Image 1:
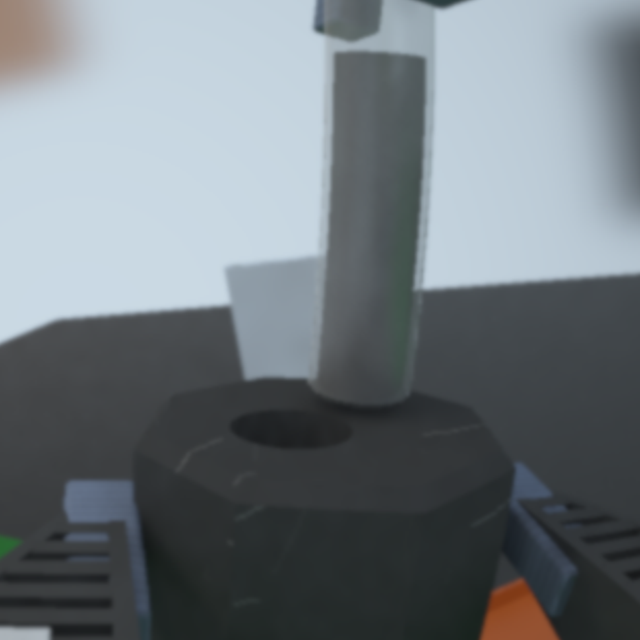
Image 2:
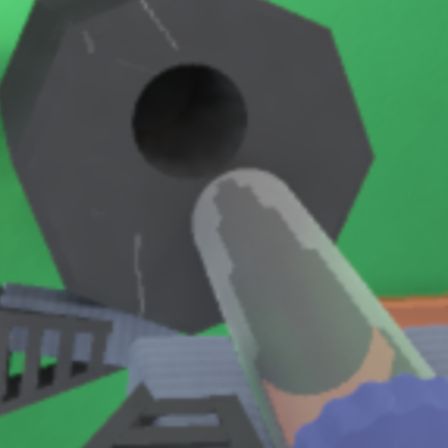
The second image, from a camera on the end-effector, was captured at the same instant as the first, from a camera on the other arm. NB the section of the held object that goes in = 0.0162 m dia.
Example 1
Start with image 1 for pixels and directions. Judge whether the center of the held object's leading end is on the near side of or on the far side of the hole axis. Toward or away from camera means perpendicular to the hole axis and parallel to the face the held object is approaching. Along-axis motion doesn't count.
far side

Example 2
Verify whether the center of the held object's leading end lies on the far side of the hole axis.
yes

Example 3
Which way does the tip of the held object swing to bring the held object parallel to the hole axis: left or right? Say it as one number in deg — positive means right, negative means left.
2

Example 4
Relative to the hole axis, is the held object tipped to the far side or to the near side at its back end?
near side

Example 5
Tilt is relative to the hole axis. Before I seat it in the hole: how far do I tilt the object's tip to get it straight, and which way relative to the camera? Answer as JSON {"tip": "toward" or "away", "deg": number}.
{"tip": "toward", "deg": 5}

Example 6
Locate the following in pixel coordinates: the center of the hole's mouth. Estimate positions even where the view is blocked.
(291, 428)

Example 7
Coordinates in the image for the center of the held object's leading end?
(358, 391)

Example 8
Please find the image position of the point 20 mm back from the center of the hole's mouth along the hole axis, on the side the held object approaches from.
(297, 286)

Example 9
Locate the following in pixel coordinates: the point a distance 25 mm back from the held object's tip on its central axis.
(373, 232)

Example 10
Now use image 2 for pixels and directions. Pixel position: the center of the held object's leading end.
(244, 220)

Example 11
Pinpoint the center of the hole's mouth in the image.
(190, 121)

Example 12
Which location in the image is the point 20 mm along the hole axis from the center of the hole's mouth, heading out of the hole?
(220, 147)

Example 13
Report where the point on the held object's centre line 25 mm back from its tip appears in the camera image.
(272, 268)

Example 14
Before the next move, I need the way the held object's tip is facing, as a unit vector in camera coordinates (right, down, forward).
[0.11, -0.16, 0.98]

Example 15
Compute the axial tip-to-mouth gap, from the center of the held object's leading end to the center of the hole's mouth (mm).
2.1

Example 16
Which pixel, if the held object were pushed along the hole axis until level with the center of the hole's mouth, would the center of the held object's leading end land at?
(241, 216)

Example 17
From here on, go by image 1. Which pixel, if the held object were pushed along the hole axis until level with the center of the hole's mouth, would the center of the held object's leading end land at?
(357, 404)

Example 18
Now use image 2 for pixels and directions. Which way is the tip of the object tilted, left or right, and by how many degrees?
Right, 6 degrees

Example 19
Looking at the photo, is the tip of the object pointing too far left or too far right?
It's pointing too far right.
